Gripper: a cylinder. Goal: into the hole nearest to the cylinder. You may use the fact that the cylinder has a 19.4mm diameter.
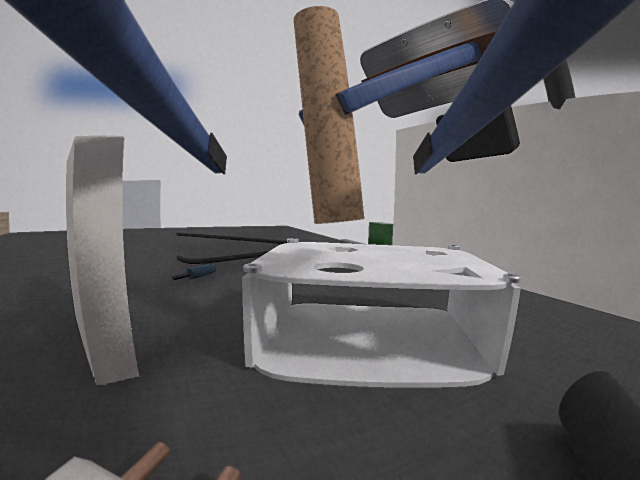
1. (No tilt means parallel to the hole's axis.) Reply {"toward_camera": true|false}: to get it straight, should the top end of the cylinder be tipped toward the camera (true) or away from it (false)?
{"toward_camera": true}
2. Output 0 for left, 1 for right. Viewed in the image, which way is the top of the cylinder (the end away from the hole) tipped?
0
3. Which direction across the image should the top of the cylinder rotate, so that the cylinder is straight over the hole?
Right
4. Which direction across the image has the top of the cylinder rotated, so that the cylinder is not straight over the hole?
Left
